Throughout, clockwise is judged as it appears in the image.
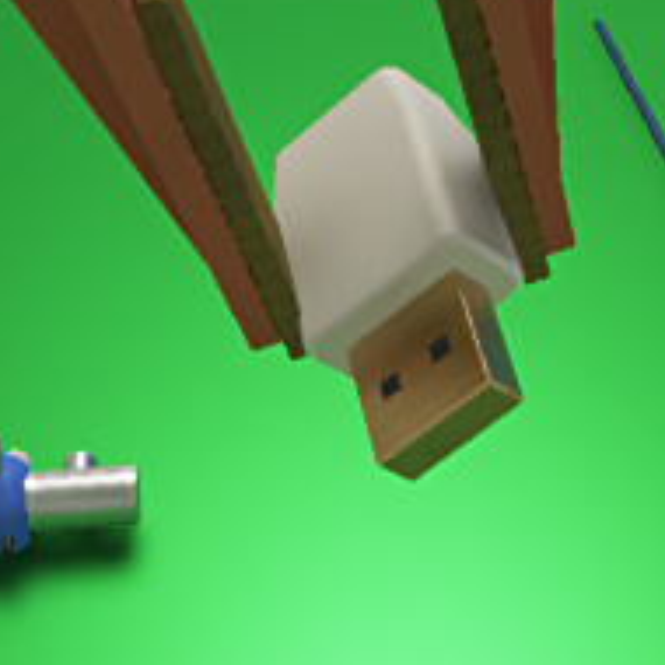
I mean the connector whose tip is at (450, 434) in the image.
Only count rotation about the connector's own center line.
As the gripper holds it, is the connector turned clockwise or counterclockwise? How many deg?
29° counterclockwise
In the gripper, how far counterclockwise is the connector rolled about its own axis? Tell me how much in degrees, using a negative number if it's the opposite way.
29
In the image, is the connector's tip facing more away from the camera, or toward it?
toward
